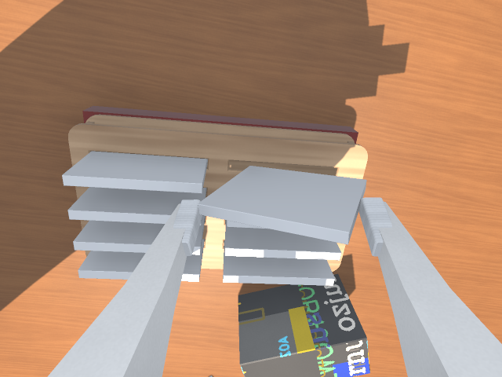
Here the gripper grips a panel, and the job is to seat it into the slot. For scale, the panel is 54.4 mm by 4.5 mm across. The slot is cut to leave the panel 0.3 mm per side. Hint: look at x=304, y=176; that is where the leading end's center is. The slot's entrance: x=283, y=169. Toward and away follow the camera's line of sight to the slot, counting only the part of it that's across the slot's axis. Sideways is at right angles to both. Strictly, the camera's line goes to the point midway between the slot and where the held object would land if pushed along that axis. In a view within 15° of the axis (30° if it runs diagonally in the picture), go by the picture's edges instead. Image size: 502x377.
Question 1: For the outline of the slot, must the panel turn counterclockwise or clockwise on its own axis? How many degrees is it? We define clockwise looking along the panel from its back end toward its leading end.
8° clockwise

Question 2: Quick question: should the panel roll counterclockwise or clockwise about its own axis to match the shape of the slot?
clockwise

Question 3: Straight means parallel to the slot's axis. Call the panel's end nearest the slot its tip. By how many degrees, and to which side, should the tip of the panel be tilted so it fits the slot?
24° to the left

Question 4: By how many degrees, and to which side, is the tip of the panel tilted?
24° to the right

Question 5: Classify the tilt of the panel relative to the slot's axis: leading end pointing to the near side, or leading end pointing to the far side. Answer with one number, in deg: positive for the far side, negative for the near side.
14

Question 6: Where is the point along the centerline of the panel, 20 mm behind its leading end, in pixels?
x=290, y=193

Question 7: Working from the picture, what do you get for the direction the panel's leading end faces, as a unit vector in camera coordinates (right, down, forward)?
[0.41, -0.36, 0.84]

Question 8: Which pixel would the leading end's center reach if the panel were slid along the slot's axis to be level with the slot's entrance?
x=298, y=165

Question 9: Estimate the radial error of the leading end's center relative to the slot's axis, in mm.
7
